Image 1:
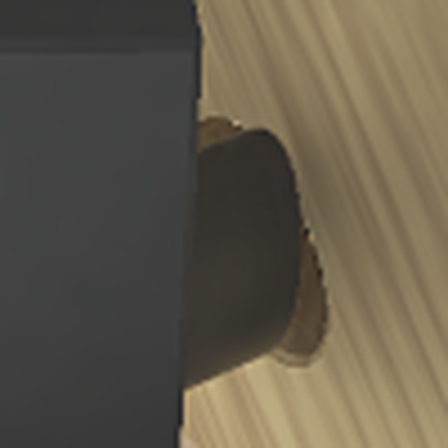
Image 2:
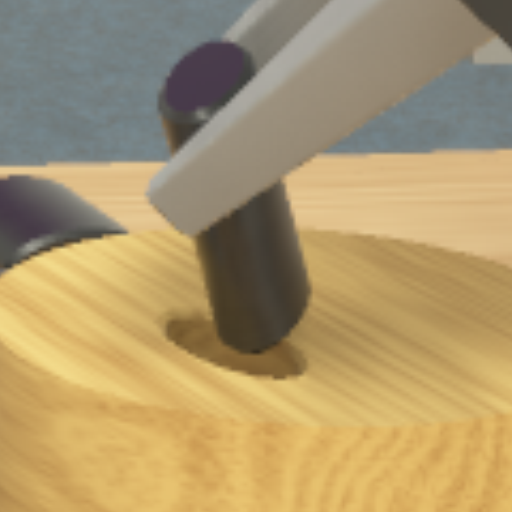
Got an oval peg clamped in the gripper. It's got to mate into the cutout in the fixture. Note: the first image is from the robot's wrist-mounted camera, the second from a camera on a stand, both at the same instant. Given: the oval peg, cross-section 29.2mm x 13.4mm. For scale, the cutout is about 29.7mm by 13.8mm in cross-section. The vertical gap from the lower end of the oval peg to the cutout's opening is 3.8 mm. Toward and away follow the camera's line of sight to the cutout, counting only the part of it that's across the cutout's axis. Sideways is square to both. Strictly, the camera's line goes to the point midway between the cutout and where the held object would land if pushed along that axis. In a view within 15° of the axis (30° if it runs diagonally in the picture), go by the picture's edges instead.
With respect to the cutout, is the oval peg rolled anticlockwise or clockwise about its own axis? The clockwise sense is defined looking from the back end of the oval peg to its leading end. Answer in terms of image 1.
Clockwise

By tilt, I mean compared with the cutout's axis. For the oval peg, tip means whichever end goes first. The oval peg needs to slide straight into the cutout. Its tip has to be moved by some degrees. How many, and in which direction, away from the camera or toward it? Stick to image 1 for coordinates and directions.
15.6 degrees, away from the camera.

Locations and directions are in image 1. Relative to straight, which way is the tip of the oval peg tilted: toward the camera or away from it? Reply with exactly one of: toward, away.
toward

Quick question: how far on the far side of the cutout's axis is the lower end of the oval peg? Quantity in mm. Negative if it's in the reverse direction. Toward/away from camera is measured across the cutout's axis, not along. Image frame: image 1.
-5.2

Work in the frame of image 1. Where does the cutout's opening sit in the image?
(252, 240)

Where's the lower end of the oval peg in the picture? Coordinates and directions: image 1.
(268, 241)

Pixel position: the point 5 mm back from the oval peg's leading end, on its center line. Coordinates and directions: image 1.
(231, 257)

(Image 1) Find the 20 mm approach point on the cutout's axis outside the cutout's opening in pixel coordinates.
(138, 303)

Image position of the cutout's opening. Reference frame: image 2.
(231, 342)

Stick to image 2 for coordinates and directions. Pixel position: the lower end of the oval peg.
(265, 313)

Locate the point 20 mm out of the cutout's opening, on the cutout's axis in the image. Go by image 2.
(237, 207)

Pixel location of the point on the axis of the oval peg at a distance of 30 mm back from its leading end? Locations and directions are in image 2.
(215, 121)

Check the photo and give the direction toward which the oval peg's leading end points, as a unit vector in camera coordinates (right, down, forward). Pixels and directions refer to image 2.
[0.29, 0.92, 0.28]

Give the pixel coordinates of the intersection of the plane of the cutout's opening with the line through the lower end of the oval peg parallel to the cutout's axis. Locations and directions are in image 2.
(264, 338)

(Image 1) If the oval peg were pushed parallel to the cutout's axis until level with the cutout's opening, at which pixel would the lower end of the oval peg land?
(288, 230)

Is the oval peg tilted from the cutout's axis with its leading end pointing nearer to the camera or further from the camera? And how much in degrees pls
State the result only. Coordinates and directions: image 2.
Further, 5.9°

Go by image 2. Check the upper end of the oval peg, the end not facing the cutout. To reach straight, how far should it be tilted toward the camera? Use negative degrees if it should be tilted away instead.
-5.9°

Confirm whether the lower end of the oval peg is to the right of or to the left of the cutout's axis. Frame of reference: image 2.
Right
